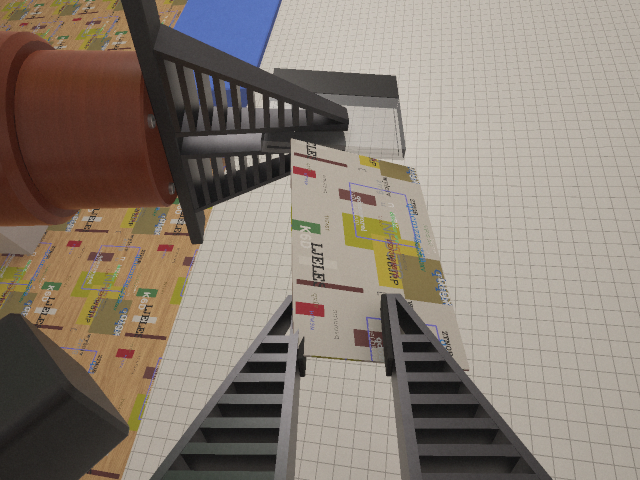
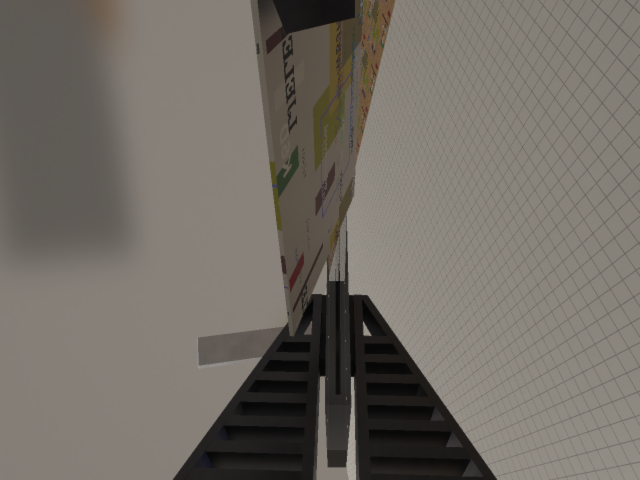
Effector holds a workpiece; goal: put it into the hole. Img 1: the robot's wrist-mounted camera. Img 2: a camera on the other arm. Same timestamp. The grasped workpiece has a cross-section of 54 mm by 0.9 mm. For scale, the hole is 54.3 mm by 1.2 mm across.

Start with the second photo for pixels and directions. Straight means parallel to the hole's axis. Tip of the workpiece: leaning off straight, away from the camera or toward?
Toward

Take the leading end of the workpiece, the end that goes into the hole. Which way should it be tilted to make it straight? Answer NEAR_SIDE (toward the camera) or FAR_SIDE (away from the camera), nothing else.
FAR_SIDE

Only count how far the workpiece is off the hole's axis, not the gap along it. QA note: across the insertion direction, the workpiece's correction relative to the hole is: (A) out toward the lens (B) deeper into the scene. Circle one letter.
A

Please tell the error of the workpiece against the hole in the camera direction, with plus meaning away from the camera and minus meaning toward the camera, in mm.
+9 mm

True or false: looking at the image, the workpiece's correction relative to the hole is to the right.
True

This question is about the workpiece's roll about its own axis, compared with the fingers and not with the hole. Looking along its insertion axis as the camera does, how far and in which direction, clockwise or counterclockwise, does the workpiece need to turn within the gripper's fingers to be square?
It needs to turn 22.5° counterclockwise in the fingers.

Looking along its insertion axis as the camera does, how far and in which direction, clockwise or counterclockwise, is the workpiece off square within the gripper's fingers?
It's 22.5° clockwise off square in the fingers.

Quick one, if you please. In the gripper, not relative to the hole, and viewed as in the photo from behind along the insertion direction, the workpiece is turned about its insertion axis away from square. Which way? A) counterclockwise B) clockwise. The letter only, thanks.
B

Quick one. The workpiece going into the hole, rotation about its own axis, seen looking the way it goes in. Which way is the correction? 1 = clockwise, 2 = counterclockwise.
2

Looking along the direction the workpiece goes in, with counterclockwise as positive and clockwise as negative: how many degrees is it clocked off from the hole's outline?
-16.6°

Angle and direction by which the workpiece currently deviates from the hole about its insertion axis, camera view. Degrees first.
16.6° clockwise
